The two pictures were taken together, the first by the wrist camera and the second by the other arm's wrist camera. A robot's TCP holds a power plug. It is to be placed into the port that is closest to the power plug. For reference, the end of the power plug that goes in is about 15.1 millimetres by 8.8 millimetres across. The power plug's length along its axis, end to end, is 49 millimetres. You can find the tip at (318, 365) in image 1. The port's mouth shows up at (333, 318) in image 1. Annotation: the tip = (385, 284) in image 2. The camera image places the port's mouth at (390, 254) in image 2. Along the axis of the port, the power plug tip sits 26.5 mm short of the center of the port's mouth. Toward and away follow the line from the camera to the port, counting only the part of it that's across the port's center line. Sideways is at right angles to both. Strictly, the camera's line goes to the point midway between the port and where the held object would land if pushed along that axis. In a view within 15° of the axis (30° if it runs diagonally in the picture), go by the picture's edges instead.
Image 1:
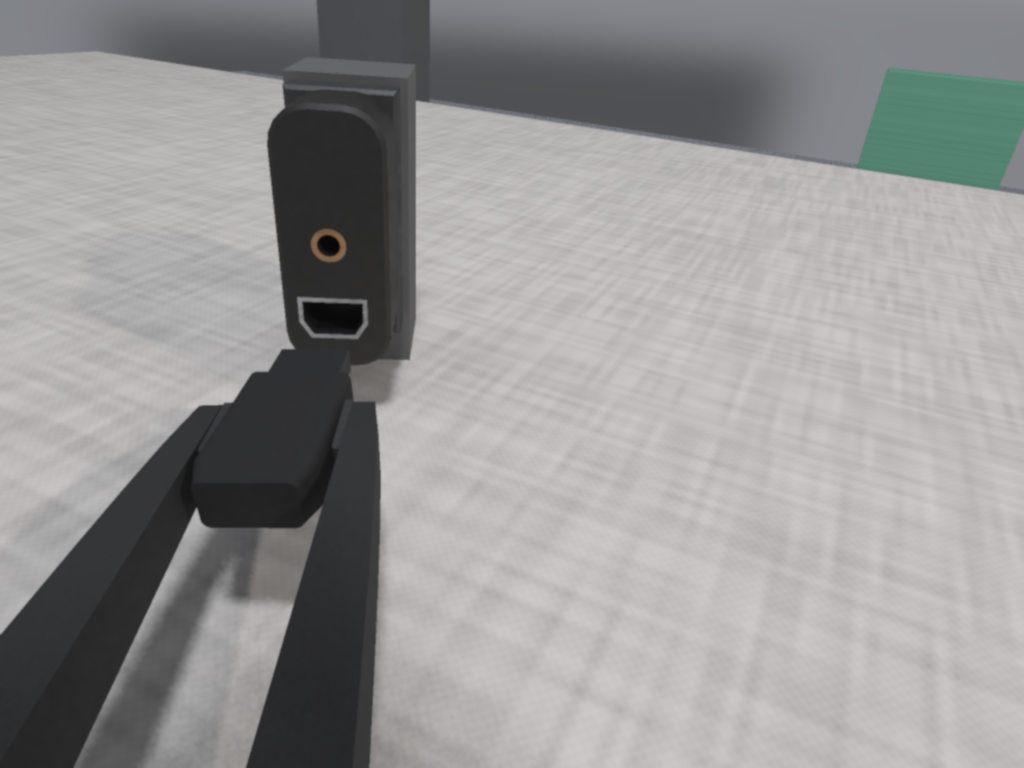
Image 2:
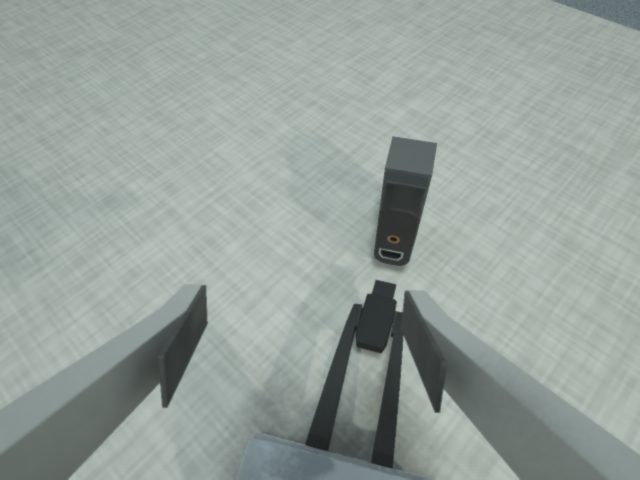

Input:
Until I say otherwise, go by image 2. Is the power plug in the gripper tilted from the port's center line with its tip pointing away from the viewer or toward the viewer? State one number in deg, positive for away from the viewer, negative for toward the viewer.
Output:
0
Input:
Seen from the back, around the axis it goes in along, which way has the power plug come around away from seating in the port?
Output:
Counterclockwise
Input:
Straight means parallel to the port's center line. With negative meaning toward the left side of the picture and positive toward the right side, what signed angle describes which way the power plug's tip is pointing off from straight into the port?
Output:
+3°
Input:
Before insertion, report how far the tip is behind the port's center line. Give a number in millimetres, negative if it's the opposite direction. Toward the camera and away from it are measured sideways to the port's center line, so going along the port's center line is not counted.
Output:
-0.5
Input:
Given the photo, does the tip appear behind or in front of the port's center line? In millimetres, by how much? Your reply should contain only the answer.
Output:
In front, 0.5 mm
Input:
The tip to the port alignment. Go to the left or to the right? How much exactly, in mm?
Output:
Left, 0.8 mm
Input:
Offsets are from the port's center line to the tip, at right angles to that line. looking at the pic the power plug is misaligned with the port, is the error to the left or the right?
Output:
to the right
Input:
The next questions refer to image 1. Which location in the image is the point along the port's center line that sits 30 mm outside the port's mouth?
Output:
(311, 375)
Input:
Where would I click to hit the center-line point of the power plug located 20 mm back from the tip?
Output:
(294, 412)
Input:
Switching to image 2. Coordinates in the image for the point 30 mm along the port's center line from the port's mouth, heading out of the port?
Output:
(383, 289)
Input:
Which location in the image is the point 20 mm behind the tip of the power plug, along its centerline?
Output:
(379, 309)
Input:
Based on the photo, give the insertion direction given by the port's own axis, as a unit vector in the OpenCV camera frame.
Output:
[0.25, -0.79, 0.55]
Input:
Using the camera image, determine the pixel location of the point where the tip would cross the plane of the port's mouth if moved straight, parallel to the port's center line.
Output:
(391, 254)
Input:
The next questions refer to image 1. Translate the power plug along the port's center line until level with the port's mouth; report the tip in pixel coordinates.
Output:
(336, 316)
